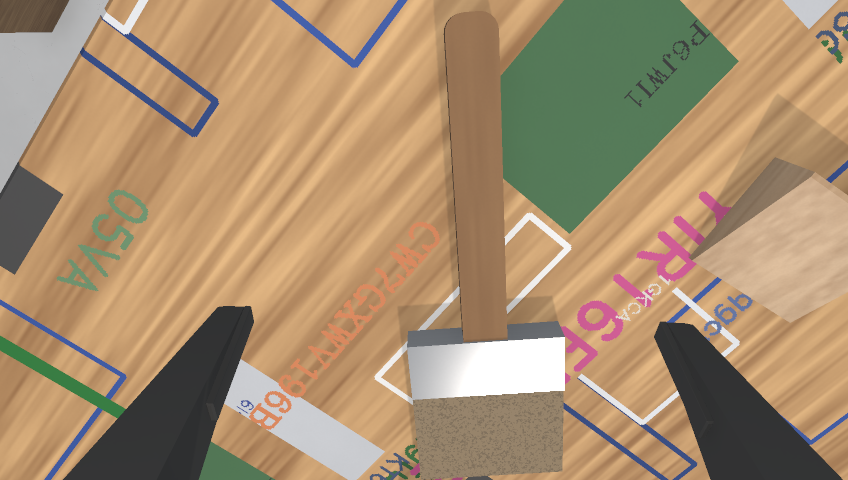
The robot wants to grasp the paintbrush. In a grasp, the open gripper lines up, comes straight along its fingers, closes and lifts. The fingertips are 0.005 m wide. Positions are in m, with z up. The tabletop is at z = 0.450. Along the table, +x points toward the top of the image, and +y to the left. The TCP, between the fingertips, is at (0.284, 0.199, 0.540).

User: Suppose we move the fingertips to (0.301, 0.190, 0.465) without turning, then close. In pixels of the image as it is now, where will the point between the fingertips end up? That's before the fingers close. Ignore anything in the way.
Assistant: (471, 177)

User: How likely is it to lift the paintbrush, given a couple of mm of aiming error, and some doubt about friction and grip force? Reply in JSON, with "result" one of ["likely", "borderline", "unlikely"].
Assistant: {"result": "unlikely"}

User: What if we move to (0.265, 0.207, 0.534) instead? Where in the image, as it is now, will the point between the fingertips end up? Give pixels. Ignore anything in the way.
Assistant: (422, 374)

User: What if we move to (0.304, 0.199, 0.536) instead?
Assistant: (456, 241)
